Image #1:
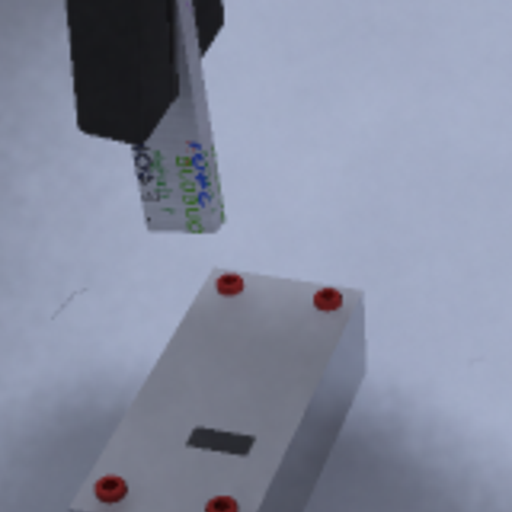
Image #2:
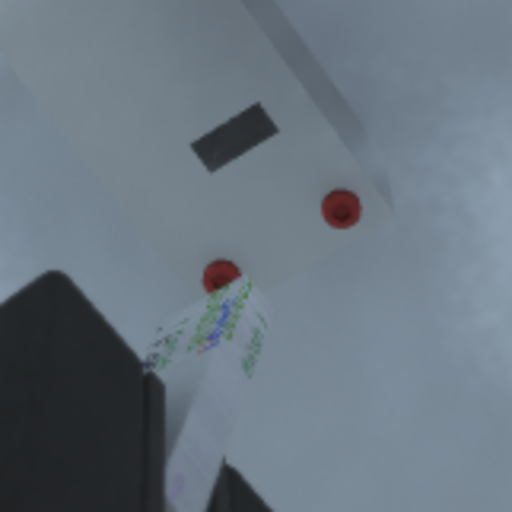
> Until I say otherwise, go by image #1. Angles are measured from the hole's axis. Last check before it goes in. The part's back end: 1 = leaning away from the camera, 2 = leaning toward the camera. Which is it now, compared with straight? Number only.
1
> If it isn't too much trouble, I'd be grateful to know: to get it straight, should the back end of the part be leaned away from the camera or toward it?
Toward
